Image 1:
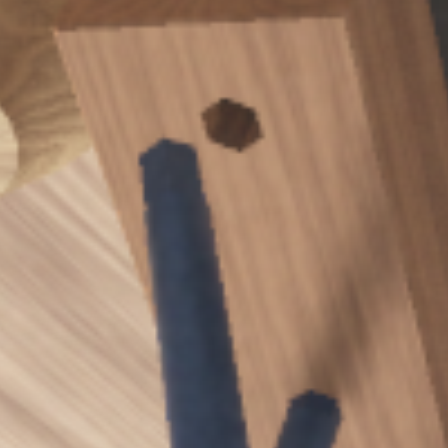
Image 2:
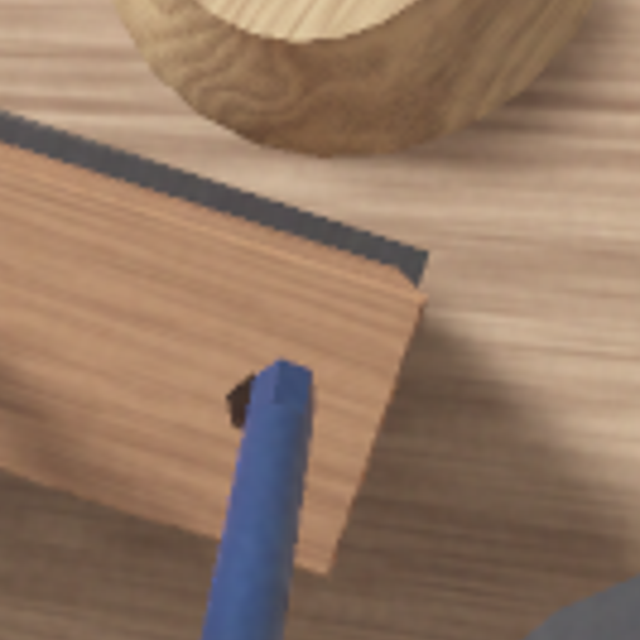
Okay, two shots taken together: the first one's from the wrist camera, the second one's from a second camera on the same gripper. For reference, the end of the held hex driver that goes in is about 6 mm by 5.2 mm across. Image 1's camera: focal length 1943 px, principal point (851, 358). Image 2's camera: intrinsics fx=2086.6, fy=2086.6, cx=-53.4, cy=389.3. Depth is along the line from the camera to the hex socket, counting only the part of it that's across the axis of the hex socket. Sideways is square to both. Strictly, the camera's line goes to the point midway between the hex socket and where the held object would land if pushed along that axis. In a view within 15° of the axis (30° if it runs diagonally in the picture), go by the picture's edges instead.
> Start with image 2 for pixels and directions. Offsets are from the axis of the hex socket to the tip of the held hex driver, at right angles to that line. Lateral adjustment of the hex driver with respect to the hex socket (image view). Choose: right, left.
Left
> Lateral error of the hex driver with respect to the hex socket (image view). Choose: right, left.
Right
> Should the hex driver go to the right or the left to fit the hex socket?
It should go to the left.
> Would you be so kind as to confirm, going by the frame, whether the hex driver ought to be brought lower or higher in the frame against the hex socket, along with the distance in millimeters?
Lower, 3.3 mm
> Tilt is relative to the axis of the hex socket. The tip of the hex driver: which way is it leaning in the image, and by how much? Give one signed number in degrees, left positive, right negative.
-6.1°
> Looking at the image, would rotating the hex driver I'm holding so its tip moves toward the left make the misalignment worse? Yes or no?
No
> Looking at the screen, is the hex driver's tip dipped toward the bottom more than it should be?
No
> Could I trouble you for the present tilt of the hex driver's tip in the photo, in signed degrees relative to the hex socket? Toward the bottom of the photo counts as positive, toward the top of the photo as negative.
-17.6°
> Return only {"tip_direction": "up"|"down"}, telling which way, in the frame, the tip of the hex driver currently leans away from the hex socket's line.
{"tip_direction": "up"}
